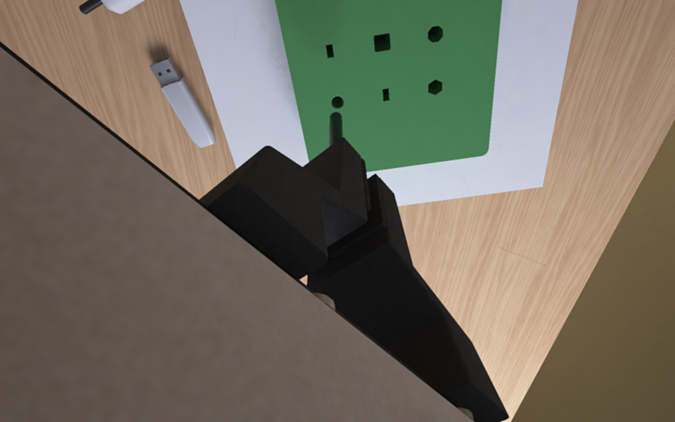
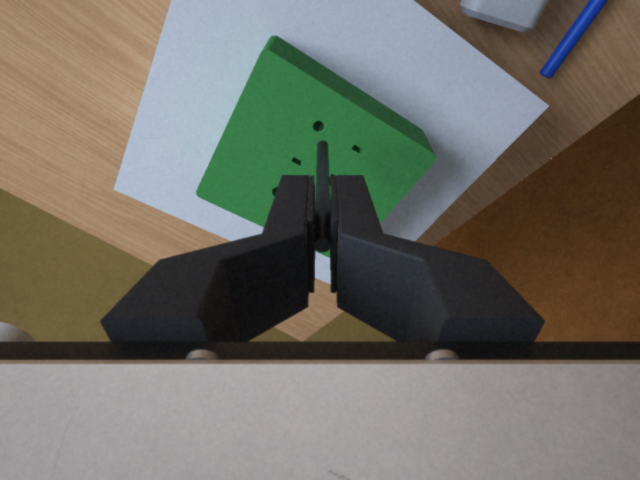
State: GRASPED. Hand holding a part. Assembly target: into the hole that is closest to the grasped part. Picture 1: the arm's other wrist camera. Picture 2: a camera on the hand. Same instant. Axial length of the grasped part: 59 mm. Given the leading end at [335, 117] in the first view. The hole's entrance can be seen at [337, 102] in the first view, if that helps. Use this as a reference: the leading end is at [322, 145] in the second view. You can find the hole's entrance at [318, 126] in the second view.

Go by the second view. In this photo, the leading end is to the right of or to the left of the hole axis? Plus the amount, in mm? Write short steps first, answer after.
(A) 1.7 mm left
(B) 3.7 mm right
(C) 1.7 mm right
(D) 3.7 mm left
Leading end at [322, 145], hole at [318, 126]
Gap along the axis ≈ 17.7 mm
Pushed straight in, it lands at [323, 126]
Its miss has a component of 4.2 px right
Scale that way ≈ 2.44 px/mm
Offset = 4.2 / 2.44 = 1.7 mm
So: C

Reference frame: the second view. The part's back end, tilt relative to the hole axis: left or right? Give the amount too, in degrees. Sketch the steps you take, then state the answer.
Leading end at [322, 145]
50 mm back along its center line: [322, 223]
If it were straight, that would be at [320, 227]
The difference has a component of 2.3 px right
At about 3.73 px/mm, that's 2.3 / 3.73 = 0.6 mm
Its back end leans asin(0.6 / 50) = 1° that way, so its leading end points left
So: right, 1°
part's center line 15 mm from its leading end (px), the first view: [336, 137]
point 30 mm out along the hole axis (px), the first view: [340, 137]
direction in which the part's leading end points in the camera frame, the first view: [0.00, -0.60, 0.80]
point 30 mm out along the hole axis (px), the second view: [317, 161]
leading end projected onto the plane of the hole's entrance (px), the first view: [334, 98]

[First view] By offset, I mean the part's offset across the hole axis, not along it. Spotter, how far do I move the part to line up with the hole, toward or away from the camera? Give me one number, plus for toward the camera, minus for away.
-1.4 mm

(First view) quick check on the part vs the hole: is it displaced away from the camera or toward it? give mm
toward the camera, 1.4 mm
